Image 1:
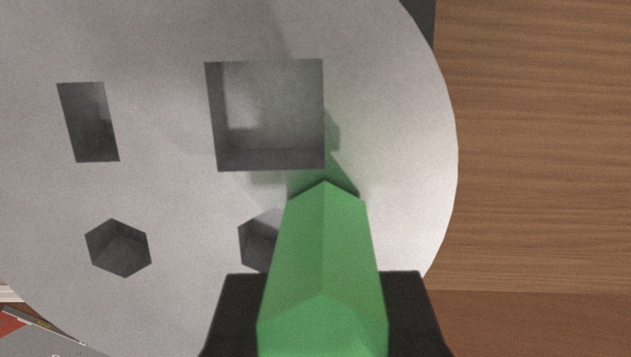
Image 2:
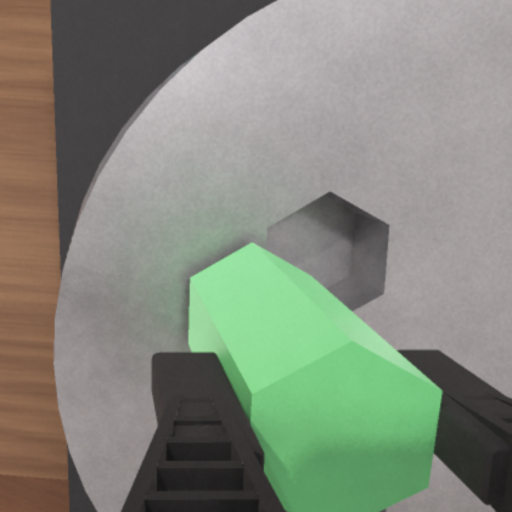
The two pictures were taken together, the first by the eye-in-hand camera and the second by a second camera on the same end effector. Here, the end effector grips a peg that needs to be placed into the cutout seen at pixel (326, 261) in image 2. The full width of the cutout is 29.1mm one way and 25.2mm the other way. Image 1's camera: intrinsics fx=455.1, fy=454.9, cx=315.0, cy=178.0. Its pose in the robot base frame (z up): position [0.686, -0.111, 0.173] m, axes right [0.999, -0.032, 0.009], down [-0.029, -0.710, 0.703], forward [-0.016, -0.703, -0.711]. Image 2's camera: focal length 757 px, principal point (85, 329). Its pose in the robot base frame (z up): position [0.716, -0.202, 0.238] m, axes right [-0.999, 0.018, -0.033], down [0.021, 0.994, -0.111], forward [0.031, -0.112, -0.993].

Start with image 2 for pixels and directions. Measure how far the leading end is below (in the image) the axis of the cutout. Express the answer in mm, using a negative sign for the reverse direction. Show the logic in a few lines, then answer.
Leading end at (248, 309), cutout at (326, 261)
Gap along the axis ≈ 3.0 mm
Pushed straight in, it lands at (246, 306)
Its miss has a component of 45.8 px down in the image
Scale that way ≈ 4.64 px/mm
Offset = 45.8 / 4.64 = 9.9 mm
Final answer: 9.9
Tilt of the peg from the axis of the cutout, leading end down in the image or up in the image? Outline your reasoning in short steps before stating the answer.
Leading end at (248, 309)
50 mm back along its center line: (319, 409)
If it were straight, that would be at (311, 391)
The difference has a component of 17.6 px down in the image
At about 6.42 px/mm, that's 17.6 / 6.42 = 2.7 mm
Its rear end leans asin(2.7 / 50) = 3° that way, so its leading end points up in the image
Final answer: Up
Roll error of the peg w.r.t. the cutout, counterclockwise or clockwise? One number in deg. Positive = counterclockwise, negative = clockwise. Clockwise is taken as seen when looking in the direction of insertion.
-1
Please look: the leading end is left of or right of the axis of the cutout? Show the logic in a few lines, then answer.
Leading end at (248, 309), cutout at (326, 261)
Gap along the axis ≈ 3.0 mm
Pushed straight in, it lands at (246, 306)
Its miss has a component of 76.8 px left
Scale that way ≈ 4.75 px/mm
Offset = 76.8 / 4.75 = 16.2 mm
Final answer: Left
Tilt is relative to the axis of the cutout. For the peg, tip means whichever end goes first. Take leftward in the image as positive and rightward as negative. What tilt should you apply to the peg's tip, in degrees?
-2°
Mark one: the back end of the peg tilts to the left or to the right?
right
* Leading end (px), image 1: (325, 223)
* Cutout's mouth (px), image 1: (277, 244)
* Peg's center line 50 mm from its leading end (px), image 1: (323, 322)
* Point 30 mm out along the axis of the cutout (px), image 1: (268, 302)
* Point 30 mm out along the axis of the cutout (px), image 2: (375, 292)
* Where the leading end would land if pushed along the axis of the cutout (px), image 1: (325, 218)
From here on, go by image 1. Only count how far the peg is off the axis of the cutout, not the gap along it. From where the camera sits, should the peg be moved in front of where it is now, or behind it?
behind
